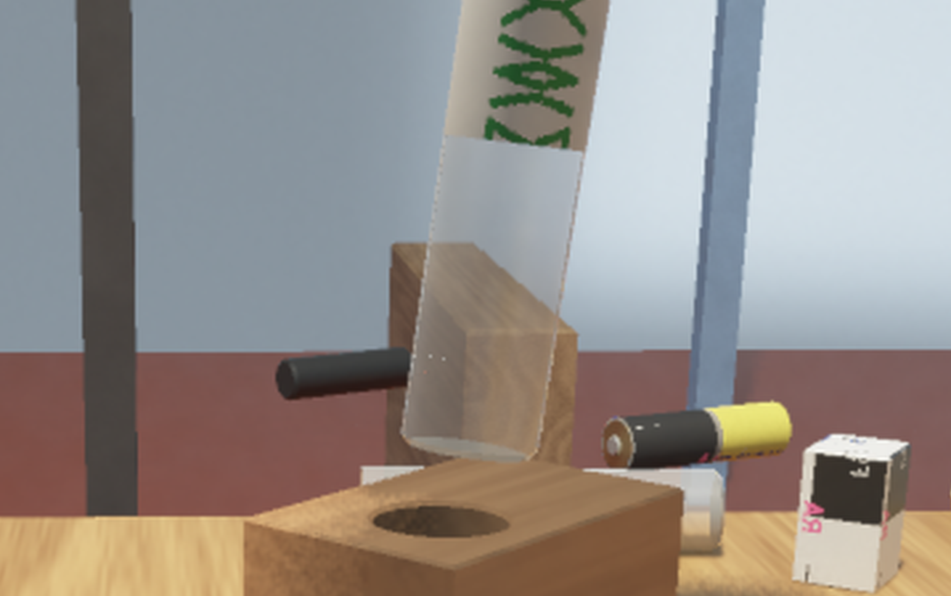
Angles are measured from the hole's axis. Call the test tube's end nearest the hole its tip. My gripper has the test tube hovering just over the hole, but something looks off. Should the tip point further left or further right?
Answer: Further right.
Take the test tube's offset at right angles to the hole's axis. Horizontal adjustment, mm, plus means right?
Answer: -3.3 mm
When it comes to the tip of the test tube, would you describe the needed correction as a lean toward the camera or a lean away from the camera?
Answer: Away
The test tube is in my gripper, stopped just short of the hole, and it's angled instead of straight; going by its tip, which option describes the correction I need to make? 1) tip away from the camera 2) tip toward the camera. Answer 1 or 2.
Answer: 1
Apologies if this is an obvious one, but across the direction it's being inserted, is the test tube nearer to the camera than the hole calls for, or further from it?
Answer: nearer
